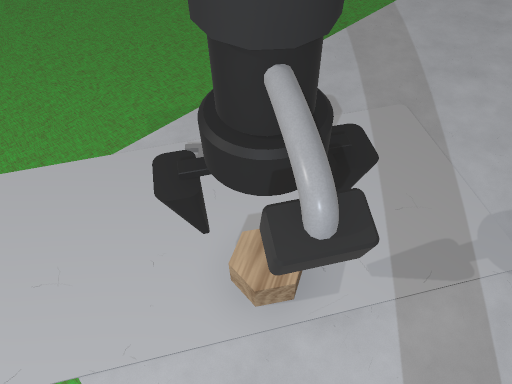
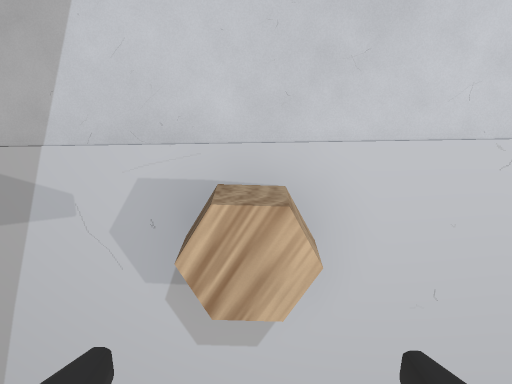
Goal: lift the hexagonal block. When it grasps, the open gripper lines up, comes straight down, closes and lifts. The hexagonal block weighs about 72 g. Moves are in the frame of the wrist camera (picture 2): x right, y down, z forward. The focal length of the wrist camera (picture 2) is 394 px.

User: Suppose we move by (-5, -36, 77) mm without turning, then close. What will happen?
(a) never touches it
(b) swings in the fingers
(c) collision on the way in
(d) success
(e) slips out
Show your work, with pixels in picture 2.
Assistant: Open fingertips: (158, 224) and (333, 225)
Their height above the table: 27 mm
Way in: clear.
The fingers overlap it by 6 mm from their tips.
They meet a corner or a slope.
That's too steep for friction to hold.
Answer: e
